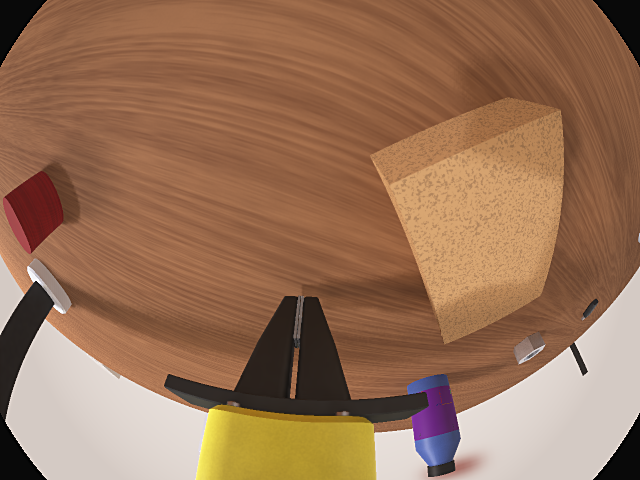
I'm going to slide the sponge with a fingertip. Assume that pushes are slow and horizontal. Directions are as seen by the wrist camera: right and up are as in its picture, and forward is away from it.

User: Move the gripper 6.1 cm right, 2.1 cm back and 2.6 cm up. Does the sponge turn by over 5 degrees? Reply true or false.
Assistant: false
